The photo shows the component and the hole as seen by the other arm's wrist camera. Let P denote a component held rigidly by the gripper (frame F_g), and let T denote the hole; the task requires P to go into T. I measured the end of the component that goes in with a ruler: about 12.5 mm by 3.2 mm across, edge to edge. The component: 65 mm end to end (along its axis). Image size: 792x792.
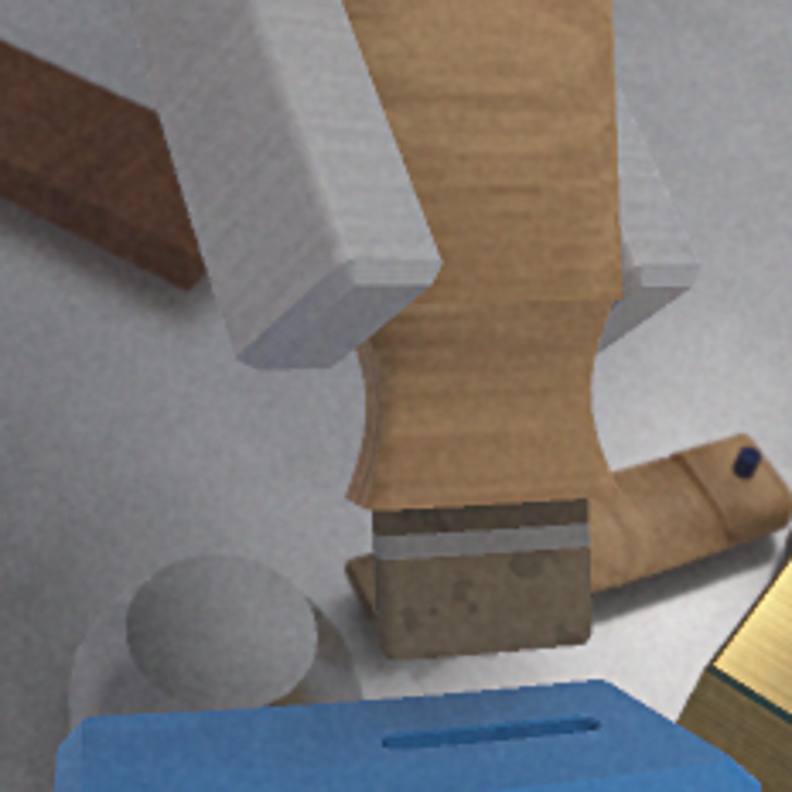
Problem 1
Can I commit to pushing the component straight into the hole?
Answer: Yes. It's lined up and straight, so slide it straight in.

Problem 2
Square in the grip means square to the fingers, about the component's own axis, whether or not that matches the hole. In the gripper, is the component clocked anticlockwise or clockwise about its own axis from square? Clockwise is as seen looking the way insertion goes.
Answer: Clockwise

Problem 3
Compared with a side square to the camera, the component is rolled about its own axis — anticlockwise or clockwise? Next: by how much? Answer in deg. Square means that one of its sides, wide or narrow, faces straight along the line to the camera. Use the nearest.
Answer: Anticlockwise, 14°

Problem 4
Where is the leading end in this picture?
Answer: (486, 648)

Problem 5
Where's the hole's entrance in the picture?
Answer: (490, 732)

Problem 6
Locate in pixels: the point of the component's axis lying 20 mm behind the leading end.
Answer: (473, 303)

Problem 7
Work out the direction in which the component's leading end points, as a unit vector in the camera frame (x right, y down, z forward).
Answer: [0.03, 1.00, -0.07]

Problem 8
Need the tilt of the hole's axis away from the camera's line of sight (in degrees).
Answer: 75°

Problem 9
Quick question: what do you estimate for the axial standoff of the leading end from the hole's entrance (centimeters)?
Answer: 0.5 cm

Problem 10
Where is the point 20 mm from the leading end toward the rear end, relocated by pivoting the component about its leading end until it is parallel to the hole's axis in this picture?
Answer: (473, 303)

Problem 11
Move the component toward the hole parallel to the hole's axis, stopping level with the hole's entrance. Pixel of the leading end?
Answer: (490, 733)

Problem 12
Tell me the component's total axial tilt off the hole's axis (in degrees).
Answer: 0°
